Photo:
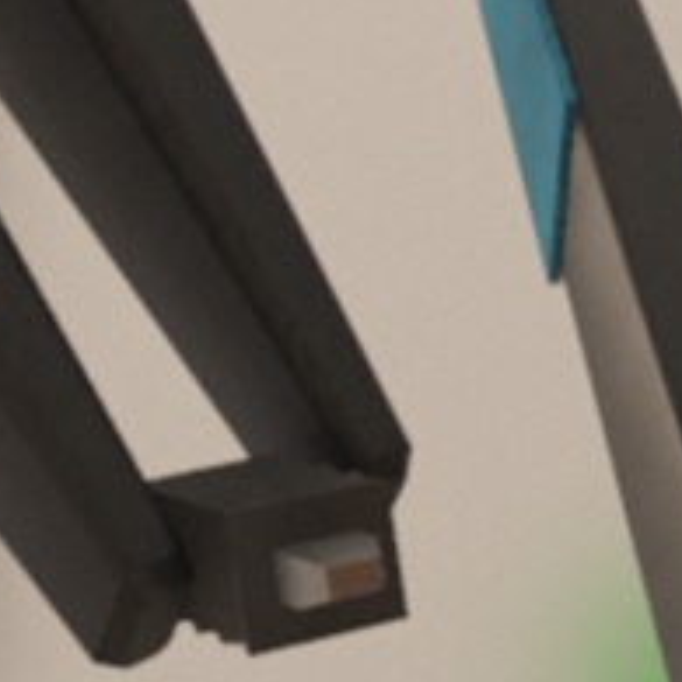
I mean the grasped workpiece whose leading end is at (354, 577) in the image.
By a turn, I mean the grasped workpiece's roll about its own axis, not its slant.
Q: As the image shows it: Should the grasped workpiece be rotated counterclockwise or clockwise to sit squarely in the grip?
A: Counterclockwise

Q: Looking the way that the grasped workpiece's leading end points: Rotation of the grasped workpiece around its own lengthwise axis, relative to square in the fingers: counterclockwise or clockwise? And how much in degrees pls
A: Counterclockwise, 10.0°

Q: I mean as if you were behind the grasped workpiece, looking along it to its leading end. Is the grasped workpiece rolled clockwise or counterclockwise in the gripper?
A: Counterclockwise

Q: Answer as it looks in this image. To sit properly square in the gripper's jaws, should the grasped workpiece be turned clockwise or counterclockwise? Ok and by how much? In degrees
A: Counterclockwise, 10.0°
